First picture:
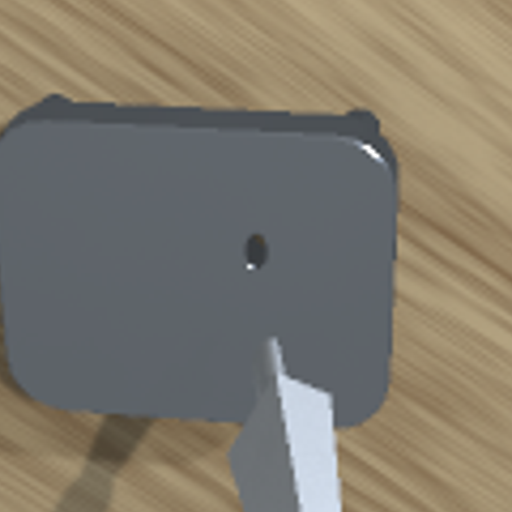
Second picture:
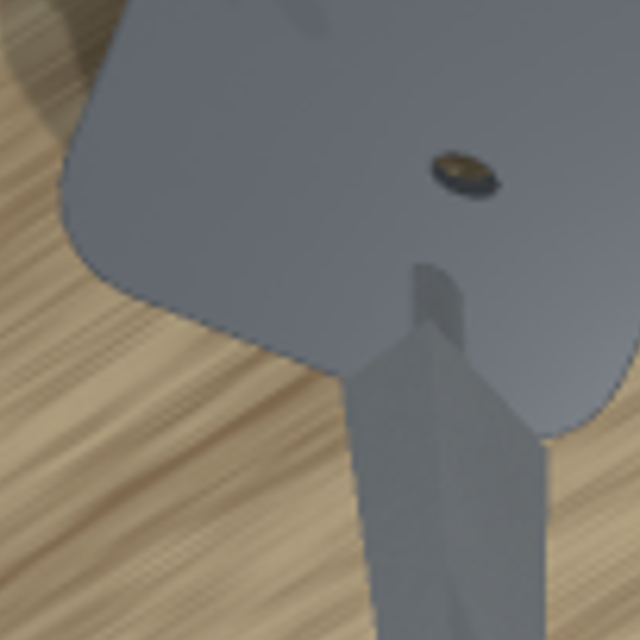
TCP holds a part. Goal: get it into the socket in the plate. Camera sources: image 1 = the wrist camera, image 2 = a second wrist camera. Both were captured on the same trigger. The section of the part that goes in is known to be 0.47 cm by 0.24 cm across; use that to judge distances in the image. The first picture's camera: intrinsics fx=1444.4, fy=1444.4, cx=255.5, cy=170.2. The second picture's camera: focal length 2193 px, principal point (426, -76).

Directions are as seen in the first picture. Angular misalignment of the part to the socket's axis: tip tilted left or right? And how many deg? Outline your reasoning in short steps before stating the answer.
Tip at (264, 354)
20 mm back along its center line: (283, 452)
If it were straight, that would be at (240, 466)
The difference has a component of 38.4 px right
At about 9.9 px/mm, that's 38.4 / 9.9 = 3.9 mm
Its back end leans asin(3.9 / 20) = 11° that way, so its tip points left
So: 11° left
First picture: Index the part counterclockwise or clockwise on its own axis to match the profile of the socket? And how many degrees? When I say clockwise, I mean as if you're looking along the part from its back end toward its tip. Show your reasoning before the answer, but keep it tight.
Across its tip, its midline runs from (255, 350) to (273, 358)
Matched to the socket, that would run from (254, 354) to (275, 353)
So it's rolled about 28° clockwise
So: 28° counterclockwise
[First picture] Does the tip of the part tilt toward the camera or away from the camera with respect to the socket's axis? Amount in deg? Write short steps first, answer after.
Tip at (264, 354)
20 mm back along its center line: (283, 452)
If it were straight, that would be at (240, 466)
The difference has a component of 19.9 px toward the camera
At about 7.83 px/mm, that's 19.9 / 7.83 = 2.5 mm
Its back end leans asin(2.5 / 20) = 7° that way, so its tip points away from the camera
So: 7° away
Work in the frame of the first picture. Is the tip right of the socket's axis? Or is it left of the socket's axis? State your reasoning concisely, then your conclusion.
Tip at (264, 354), socket at (256, 252)
Gap along the axis ≈ 20.4 mm
Pushed straight in, it lands at (284, 263)
Its miss has a component of 29.9 px right
Scale that way ≈ 7.94 px/mm
Offset = 29.9 / 7.94 = 3.8 mm
So: Right
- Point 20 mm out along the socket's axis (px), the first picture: (233, 340)
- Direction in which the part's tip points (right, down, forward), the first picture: [-0.09, -0.38, 0.92]
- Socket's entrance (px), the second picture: (464, 176)
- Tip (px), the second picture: (437, 288)
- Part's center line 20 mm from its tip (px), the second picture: (448, 467)
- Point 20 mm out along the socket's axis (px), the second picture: (479, 243)
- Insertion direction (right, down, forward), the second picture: [-0.03, -0.10, 0.99]
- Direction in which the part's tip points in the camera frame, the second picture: [-0.02, -0.33, 0.94]
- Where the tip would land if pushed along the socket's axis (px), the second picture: (428, 214)
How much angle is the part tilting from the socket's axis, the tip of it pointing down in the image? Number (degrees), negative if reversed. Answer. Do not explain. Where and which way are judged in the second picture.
-13
